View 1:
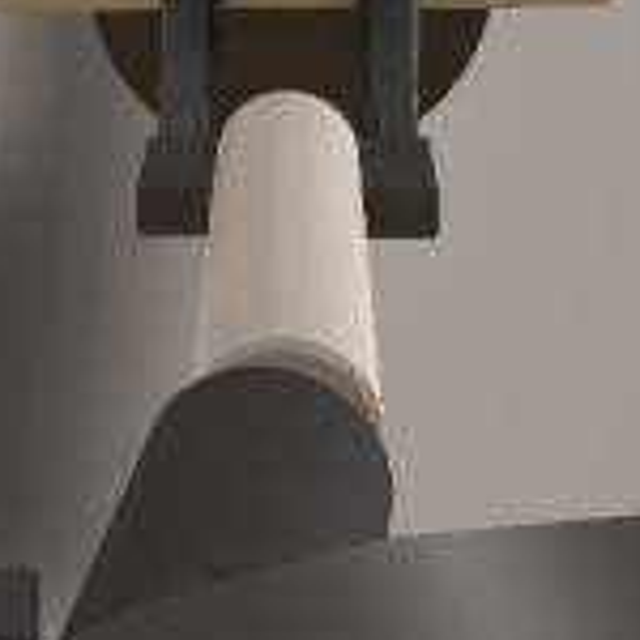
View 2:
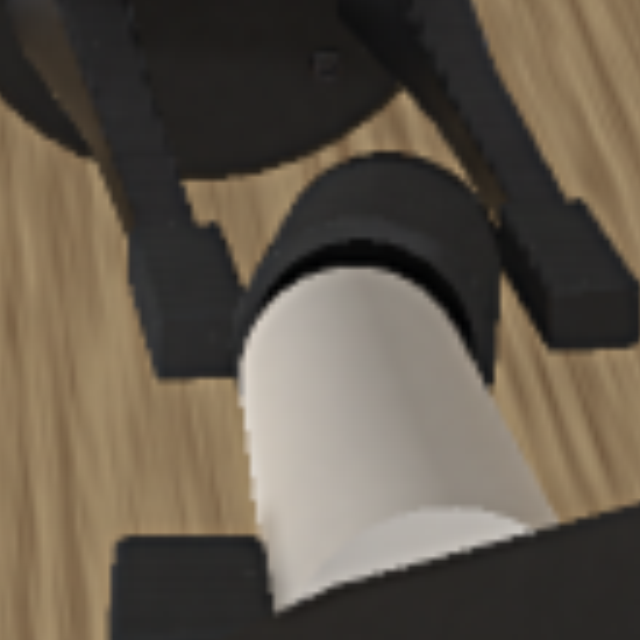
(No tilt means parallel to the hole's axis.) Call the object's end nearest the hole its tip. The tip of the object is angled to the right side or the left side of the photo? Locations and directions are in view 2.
It is angled to the left side.
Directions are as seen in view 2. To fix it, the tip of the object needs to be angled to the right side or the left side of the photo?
It needs to be angled to the right side.
